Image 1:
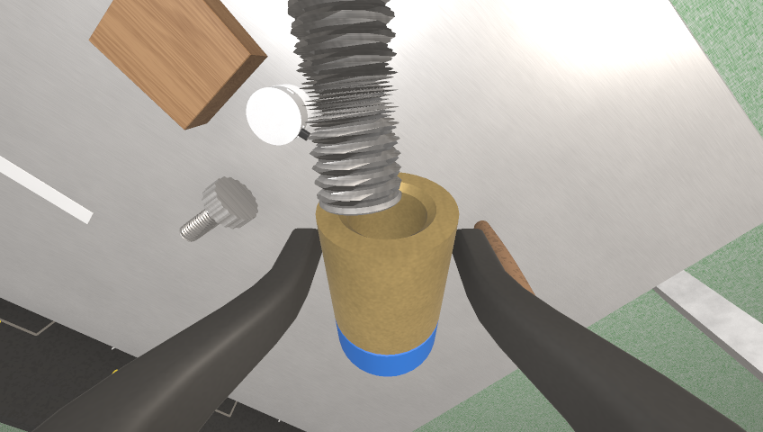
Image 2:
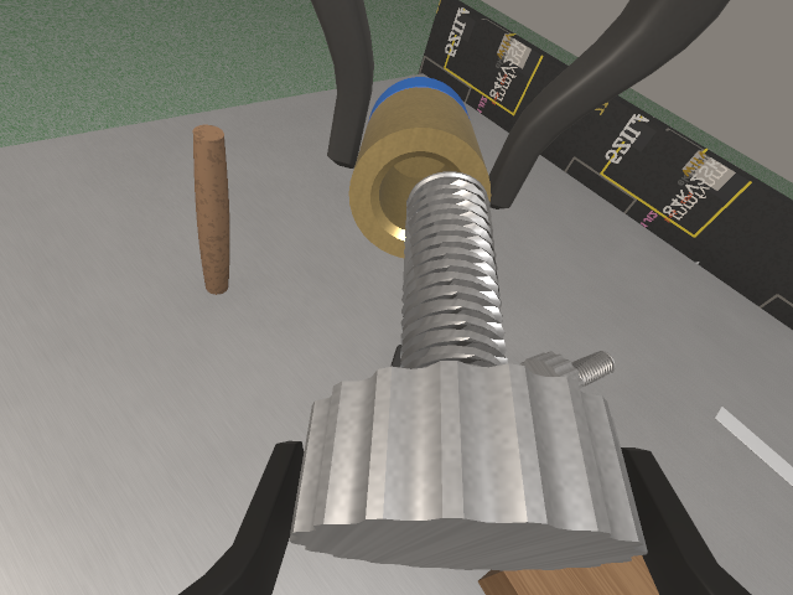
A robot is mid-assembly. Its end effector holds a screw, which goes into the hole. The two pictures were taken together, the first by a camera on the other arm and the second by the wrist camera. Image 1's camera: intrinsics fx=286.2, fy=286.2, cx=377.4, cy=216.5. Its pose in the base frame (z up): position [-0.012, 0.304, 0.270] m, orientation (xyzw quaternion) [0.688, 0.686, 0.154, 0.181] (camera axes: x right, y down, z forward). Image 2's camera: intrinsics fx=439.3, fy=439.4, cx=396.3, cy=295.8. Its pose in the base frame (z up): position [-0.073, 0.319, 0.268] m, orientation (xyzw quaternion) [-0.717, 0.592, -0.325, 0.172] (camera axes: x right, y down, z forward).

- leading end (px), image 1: x=360, y=200
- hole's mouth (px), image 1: x=386, y=206
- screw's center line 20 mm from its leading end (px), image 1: x=351, y=110
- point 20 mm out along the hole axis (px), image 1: x=386, y=128
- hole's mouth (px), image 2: x=419, y=200
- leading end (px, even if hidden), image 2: x=447, y=202
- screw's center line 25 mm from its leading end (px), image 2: x=450, y=284
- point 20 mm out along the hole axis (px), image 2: x=419, y=240
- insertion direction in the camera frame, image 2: [0.04, -0.61, 0.79]
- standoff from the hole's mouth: 3.7 mm
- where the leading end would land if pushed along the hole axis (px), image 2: x=446, y=196
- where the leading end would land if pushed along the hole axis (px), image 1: x=361, y=213

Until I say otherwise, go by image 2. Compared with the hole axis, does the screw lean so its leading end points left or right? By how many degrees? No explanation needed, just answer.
2 degrees right

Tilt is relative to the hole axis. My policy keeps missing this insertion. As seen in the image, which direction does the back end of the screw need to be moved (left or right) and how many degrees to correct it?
Right, 2 degrees

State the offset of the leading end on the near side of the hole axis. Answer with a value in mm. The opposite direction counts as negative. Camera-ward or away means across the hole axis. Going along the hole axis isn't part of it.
0.4

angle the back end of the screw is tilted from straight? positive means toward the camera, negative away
-16°

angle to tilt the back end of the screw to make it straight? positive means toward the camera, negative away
+16°

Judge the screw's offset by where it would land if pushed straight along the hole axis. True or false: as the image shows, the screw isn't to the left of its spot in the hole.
True

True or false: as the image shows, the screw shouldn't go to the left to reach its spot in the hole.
False

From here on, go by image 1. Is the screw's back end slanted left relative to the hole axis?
yes

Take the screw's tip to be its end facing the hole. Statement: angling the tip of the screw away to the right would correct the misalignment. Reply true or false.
false

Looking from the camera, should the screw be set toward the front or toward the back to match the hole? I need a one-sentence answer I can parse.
It should be set toward the back.

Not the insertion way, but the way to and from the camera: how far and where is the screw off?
2.6 mm too close to the camera
